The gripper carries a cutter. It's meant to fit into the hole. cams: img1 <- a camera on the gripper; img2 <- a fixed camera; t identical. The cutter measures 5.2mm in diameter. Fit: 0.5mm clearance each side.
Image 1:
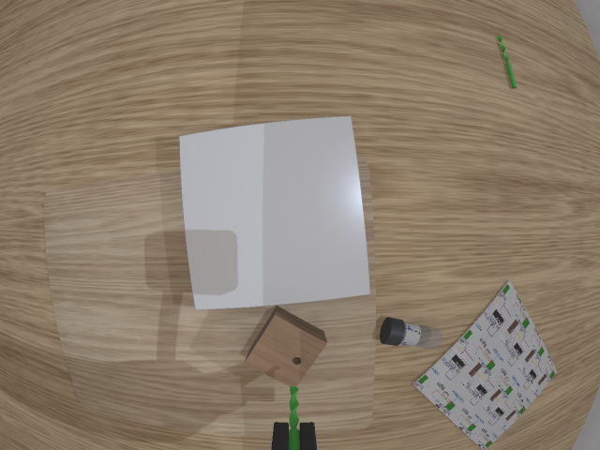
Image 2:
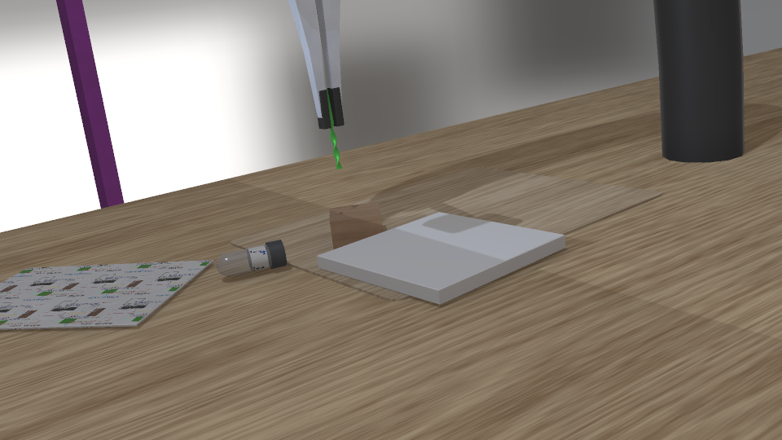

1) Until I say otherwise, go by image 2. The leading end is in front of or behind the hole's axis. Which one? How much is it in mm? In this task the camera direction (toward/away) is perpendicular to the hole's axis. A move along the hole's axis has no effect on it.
0 mm
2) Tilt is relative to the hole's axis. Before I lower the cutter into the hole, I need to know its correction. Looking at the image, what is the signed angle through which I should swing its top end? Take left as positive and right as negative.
-3°
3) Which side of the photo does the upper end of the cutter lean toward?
The left.
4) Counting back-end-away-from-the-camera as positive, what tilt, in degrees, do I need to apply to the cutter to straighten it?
-6 degrees
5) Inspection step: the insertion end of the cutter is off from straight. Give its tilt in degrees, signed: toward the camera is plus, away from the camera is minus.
6°
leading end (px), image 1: (294, 387)
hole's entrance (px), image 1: (296, 360)
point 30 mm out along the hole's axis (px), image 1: (297, 382)
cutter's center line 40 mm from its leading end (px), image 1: (294, 437)
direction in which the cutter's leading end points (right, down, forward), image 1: [0.00, -0.12, 0.99]
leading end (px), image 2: (339, 168)
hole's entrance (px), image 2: (342, 212)
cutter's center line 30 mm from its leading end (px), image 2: (332, 132)
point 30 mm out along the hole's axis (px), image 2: (338, 177)
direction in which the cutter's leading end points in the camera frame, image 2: [0.18, 0.97, 0.18]
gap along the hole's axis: 37 mm
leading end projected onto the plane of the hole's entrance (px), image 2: (345, 212)
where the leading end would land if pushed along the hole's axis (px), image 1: (294, 360)
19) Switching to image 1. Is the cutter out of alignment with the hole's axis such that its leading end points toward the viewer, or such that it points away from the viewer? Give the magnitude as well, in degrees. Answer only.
toward, 7°
